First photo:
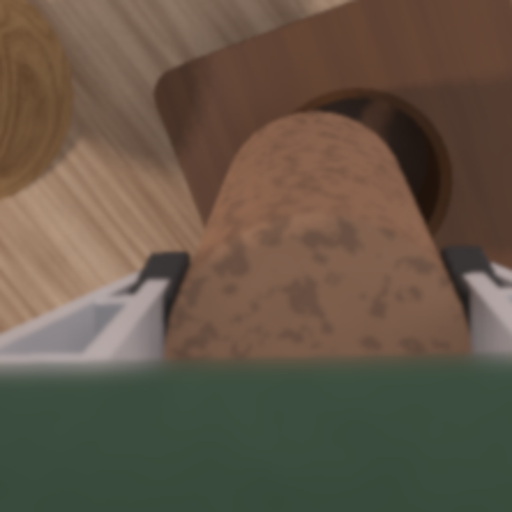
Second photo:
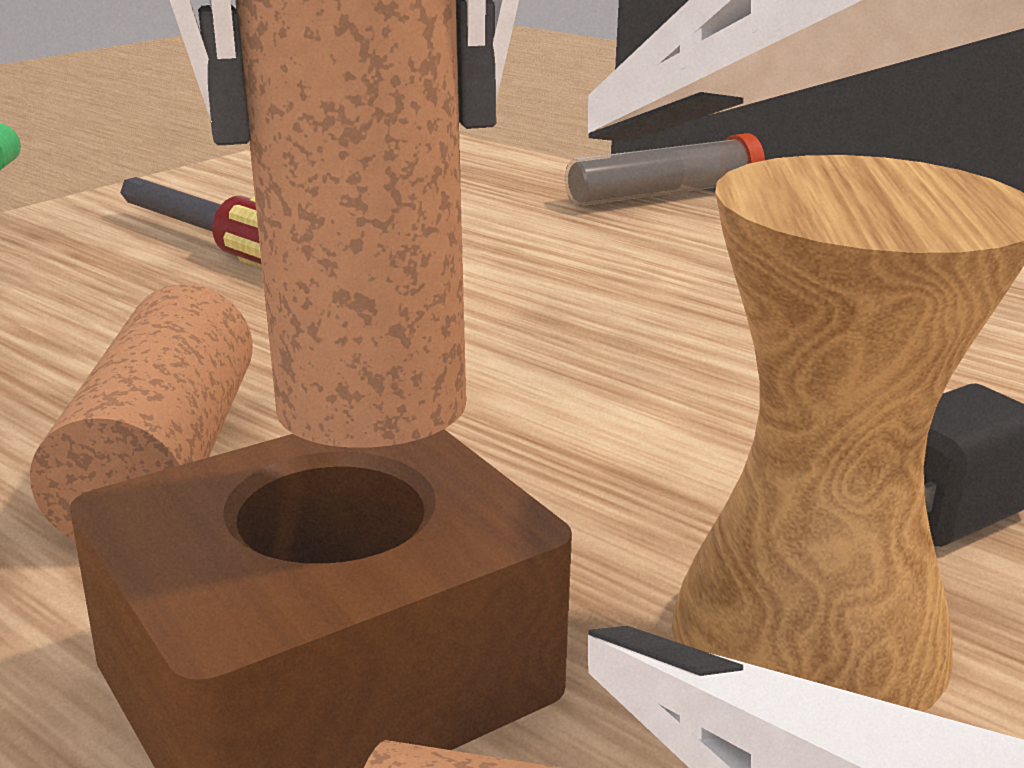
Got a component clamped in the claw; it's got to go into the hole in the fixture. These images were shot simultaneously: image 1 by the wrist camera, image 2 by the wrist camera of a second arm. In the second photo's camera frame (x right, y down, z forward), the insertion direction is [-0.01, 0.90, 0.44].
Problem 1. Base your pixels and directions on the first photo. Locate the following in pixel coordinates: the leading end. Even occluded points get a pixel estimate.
(314, 202)
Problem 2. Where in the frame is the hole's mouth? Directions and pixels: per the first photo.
(357, 183)
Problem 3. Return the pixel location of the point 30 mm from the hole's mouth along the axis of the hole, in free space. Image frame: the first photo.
(363, 216)
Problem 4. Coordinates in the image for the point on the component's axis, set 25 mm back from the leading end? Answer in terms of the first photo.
(315, 242)
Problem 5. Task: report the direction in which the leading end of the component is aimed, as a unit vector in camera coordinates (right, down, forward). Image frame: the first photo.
[-0.01, -0.21, 0.98]
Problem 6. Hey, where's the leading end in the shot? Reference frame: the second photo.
(372, 404)
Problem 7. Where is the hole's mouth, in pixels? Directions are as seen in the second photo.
(330, 503)
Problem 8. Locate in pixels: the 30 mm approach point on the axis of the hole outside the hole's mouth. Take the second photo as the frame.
(320, 342)
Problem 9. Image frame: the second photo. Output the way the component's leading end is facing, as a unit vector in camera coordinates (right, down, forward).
[0.01, 0.91, 0.41]
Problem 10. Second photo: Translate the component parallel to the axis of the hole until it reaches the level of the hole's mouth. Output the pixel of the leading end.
(376, 497)
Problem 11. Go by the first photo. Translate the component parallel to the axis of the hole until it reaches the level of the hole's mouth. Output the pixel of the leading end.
(315, 184)
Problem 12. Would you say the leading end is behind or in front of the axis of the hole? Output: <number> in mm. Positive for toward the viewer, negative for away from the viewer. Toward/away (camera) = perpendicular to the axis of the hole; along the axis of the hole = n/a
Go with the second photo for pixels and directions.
-0.9
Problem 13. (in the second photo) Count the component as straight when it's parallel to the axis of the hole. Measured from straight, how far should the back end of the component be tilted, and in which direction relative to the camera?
1.9°, toward the camera
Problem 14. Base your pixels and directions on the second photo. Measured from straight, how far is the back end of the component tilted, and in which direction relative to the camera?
1.9°, away from the camera
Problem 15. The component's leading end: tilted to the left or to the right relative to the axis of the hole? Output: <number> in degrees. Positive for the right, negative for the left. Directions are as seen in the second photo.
1.0
